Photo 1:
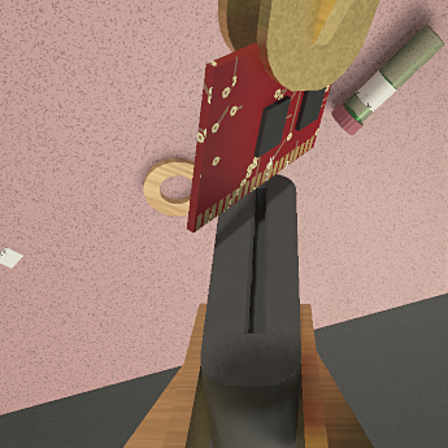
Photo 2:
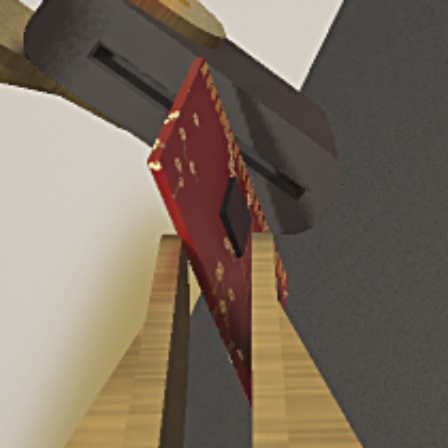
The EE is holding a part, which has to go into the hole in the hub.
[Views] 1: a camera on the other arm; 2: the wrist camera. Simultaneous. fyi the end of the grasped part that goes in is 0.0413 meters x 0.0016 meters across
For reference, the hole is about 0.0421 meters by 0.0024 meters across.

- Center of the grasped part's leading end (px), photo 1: (257, 183)
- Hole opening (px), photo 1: (258, 248)
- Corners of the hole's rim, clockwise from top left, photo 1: (256, 185), (266, 186), (261, 330), (248, 330)
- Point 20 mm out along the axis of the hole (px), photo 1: (257, 168)
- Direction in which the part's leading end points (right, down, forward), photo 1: [-0.20, 0.73, 0.66]
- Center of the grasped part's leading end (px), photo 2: (243, 175)
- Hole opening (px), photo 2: (201, 126)
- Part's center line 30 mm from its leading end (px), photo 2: (214, 288)
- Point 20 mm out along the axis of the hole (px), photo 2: (195, 168)
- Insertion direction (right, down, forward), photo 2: [-0.05, -0.29, 0.96]
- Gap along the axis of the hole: 10 mm
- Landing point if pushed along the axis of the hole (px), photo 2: (244, 153)
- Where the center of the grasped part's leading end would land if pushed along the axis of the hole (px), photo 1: (258, 221)
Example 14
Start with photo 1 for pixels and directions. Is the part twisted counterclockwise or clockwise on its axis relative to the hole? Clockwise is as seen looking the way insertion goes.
Clockwise
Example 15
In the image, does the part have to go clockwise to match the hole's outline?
No.
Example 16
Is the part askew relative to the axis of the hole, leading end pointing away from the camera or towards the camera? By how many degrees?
Away, 1 deg
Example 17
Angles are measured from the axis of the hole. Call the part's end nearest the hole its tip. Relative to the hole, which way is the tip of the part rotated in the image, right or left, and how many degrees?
Left, 10 degrees
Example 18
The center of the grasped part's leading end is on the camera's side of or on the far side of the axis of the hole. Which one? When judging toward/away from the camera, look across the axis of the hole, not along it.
Far side
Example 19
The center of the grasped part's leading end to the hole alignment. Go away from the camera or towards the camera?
Towards
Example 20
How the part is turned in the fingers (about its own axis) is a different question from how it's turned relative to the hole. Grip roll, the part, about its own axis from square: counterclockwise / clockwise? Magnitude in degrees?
Counterclockwise, 18 deg
